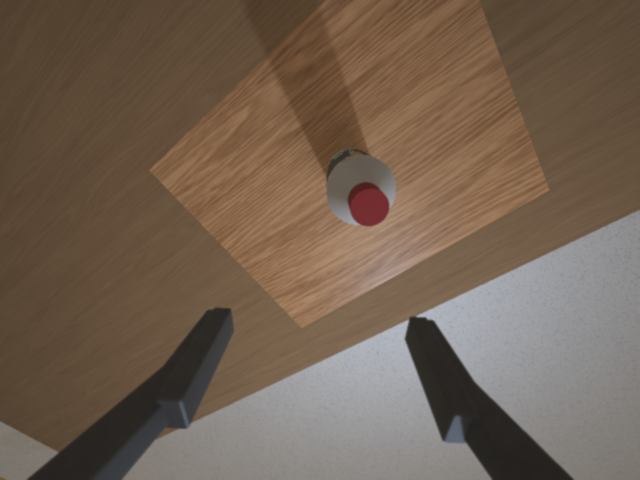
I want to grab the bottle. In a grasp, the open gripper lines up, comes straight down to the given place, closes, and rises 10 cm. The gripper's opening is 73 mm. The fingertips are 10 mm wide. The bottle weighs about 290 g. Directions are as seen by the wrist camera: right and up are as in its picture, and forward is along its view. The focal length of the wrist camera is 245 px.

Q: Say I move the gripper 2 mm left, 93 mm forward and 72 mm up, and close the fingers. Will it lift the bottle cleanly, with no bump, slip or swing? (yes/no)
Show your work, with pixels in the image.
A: Open fingertips: (272, 192) and (363, 196)
Their height above the table: 142 mm
Way in: a finger hits the bottle at (369, 195).
Answer: no
